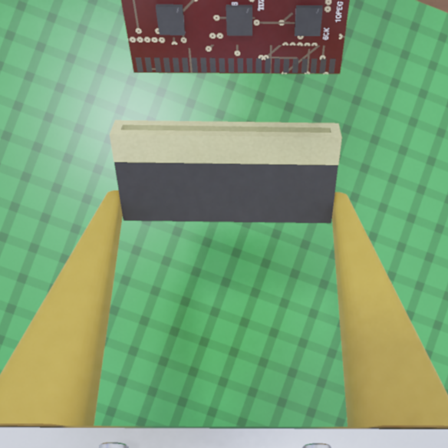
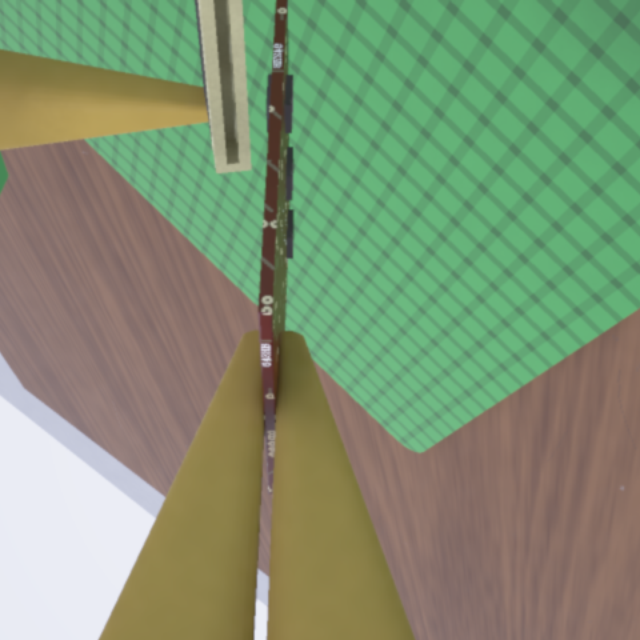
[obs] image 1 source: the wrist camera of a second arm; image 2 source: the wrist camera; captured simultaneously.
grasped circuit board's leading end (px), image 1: (237, 71)
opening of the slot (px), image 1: (226, 128)
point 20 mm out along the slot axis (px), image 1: (224, 40)
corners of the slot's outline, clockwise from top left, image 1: (122, 124), (330, 127), (331, 132), (120, 129)
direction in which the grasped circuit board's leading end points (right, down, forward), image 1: [-0.01, 0.66, 0.75]
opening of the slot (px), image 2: (225, 62)
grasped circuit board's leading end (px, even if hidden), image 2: (284, 110)
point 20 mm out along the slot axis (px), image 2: (240, 151)
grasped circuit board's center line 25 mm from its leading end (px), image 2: (278, 229)
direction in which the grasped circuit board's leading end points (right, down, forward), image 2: [0.00, -0.85, 0.53]
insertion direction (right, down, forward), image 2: [-0.18, -0.84, 0.51]
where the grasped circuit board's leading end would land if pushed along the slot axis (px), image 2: (275, 68)
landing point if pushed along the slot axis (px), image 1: (237, 111)
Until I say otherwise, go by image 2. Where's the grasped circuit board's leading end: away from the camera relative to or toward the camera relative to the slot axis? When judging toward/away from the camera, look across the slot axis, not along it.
away
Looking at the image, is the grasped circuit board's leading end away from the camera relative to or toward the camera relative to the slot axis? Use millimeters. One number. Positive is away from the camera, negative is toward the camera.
3
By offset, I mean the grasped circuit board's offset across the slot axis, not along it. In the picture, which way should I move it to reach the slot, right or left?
left
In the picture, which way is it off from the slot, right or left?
right
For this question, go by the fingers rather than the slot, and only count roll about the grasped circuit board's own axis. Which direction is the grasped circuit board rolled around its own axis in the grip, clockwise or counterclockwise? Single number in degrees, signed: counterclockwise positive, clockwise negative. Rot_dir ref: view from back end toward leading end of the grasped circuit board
0
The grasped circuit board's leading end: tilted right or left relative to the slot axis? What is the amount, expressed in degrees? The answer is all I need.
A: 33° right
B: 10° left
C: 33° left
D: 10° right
D
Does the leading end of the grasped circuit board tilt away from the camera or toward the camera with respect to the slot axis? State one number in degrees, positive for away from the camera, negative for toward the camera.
2
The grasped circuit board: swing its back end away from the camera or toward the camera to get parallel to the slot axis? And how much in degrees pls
2° away
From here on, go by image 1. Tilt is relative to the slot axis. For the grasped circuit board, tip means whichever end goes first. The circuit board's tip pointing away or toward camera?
away
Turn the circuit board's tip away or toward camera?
toward
